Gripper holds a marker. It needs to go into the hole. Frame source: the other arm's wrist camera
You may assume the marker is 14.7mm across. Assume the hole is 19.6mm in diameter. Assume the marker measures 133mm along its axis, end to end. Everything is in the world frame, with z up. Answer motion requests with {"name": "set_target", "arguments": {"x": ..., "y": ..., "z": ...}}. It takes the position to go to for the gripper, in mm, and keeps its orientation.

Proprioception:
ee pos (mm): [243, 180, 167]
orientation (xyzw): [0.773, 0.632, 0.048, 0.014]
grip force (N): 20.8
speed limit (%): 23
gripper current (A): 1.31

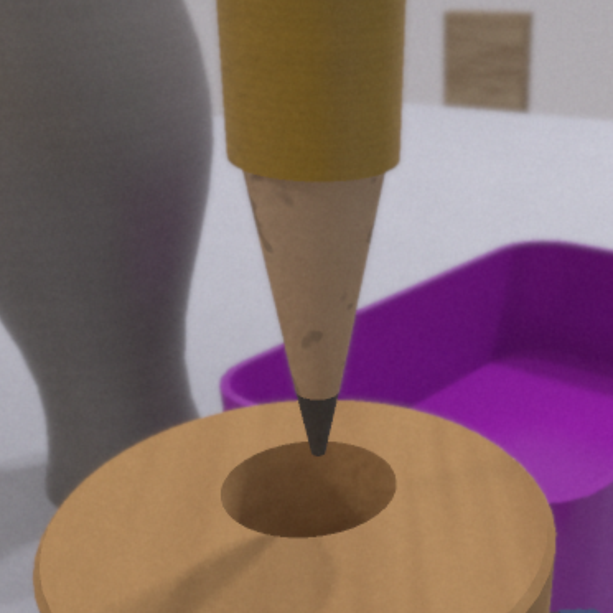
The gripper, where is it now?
[243, 180, 167]
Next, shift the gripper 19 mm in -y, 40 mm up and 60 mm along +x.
{"name": "set_target", "arguments": {"x": 303, "y": 161, "z": 207}}
